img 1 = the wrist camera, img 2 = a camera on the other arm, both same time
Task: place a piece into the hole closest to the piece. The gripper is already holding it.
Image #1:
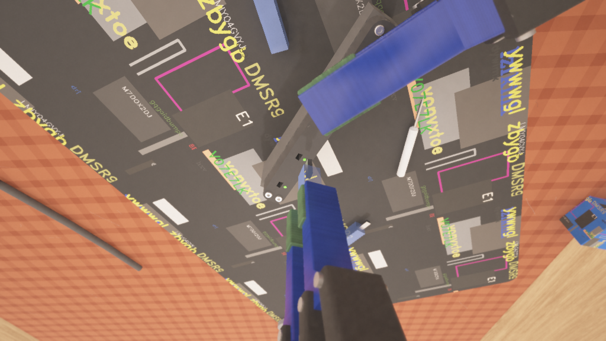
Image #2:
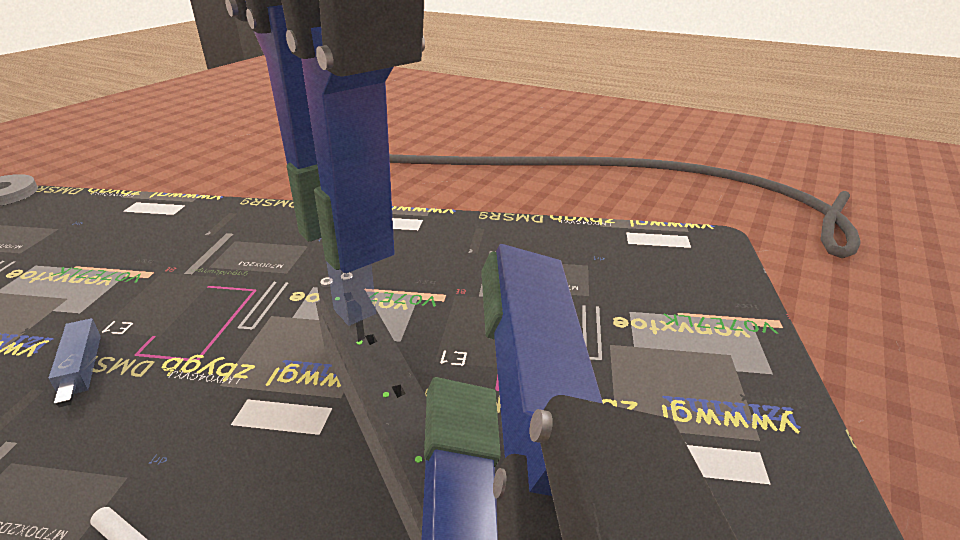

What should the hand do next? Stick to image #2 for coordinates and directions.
Turn the piece 11° clockwise, as seen from its back end. Shift the piece 0.44 cm right and 0.43 cm away from the camera. Then push it straight in.
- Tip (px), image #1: (308, 161)
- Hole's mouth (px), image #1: (298, 156)
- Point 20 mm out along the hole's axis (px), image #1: (299, 175)
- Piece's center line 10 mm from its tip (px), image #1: (309, 171)
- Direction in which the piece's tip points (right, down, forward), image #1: [-0.03, -0.61, 0.79]
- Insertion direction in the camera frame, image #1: [-0.04, -0.61, 0.79]
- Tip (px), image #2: (358, 337)
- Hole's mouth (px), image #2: (371, 339)
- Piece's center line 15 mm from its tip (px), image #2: (353, 303)
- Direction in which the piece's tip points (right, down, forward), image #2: [-0.03, 0.82, 0.58]
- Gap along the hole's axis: 0.58 cm
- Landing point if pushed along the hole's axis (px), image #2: (359, 349)
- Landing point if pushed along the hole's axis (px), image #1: (308, 156)
